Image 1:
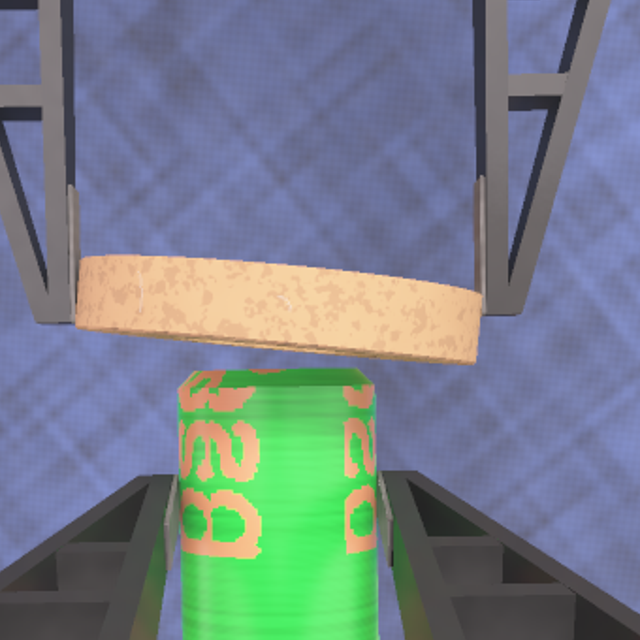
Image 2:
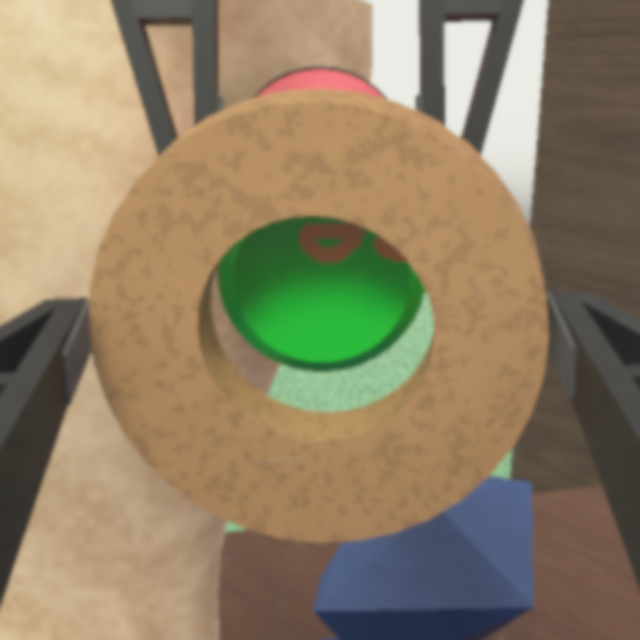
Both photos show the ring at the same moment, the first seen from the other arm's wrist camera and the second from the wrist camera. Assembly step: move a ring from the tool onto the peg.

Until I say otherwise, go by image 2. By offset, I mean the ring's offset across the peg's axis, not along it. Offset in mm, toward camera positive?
-2 mm

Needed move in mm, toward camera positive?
2 mm

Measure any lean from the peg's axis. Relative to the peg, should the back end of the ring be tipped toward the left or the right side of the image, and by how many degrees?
Toward the right side, 6 degrees

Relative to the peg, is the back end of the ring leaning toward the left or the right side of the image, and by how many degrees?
Toward the left side, 6 degrees
